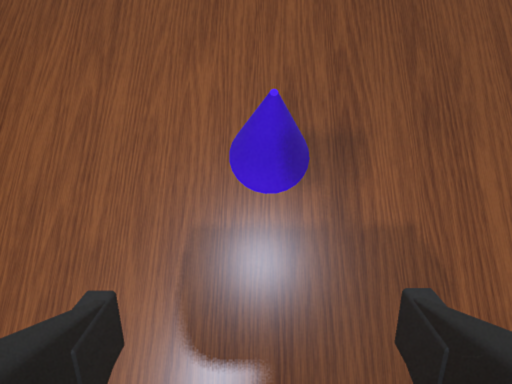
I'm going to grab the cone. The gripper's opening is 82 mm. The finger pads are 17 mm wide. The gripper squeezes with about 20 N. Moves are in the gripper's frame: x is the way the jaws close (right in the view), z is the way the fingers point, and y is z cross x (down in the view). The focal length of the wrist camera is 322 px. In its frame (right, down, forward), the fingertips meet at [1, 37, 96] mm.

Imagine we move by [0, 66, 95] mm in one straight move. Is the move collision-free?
No.
